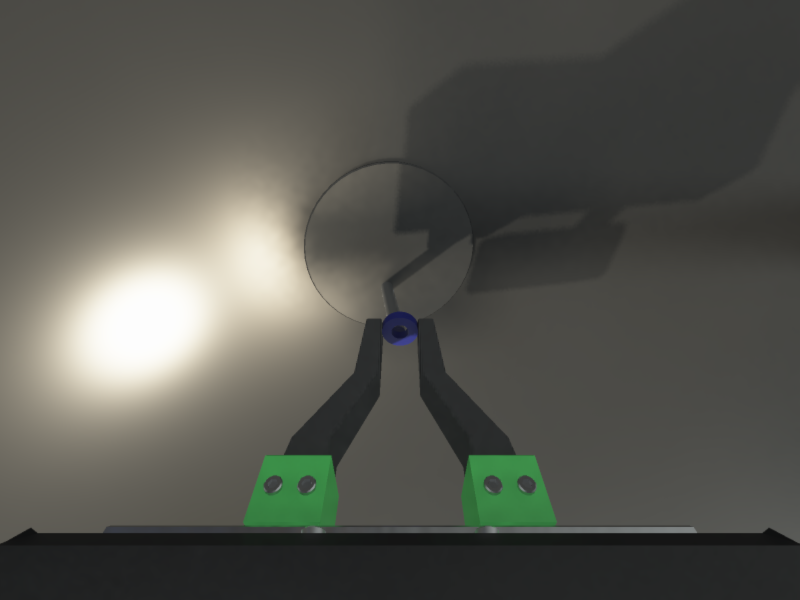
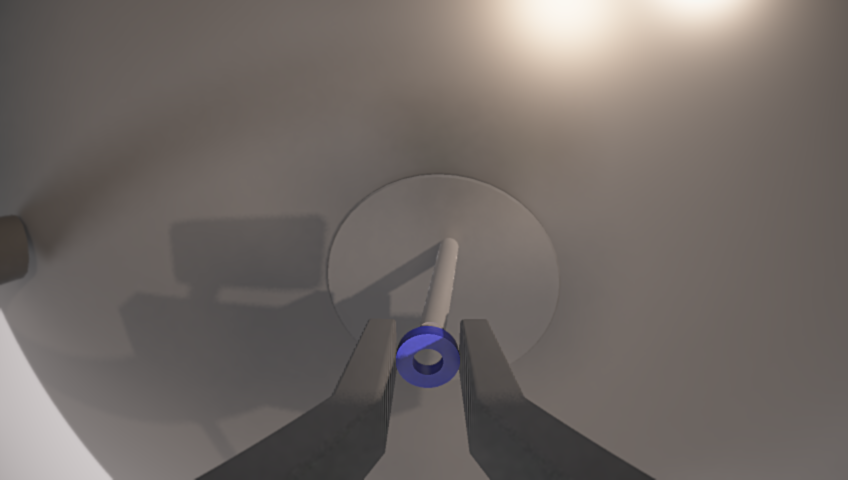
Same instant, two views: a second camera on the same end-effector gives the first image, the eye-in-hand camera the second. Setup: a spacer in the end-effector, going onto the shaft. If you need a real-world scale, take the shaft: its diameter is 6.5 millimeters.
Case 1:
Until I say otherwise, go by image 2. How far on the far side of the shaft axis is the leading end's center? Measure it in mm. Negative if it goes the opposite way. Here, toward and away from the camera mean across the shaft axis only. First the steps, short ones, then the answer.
Image 2: leading end at [427, 352], shaft at [431, 333]
Image 1: leading end at [400, 325], shaft at [398, 332]
Let g be the gap along the axis, d the offset away from image 2's camera, and s the offset to the right in image 2
s ≈ 0.1 mm
In image 2 it looks 4.7 mm out along the axis: 0.61 g + 0.79 d = 4.7
In image 1 it looks -2.8 mm out along the axis: 0.51 g - 0.8 d - 0.3 s = -2.8
Solving: g = 1.8 mm, d = 4.6 mm
Answer: 4.6
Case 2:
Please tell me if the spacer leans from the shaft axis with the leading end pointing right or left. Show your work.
Leading end at [427, 352]
10 mm back along its center line: [427, 375]
If it were straight, that would be at [421, 381]
The difference has a component of 4.7 px right
At about 4.67 px/mm, that's 4.7 / 4.67 = 1.0 mm
Its back end leans asin(1.0 / 10) = 6° that way, so its leading end points left
Answer: Left
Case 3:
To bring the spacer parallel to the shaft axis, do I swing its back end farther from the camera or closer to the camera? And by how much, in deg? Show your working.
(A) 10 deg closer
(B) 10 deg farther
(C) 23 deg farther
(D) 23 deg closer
Leading end at [427, 352]
10 mm back along its center line: [427, 375]
If it were straight, that would be at [421, 381]
The difference has a component of 6.0 px closer to the camera
At about 3.26 px/mm, that's 6.0 / 3.26 = 1.8 mm
Its back end leans asin(1.8 / 10) = 10° that way, so its leading end points farther from the camera
Answer: B
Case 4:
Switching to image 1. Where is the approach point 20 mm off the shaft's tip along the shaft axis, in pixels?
[404, 359]
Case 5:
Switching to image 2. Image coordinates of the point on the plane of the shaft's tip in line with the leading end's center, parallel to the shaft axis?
[428, 347]
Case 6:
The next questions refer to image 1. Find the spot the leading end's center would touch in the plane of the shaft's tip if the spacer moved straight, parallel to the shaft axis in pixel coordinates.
[399, 323]
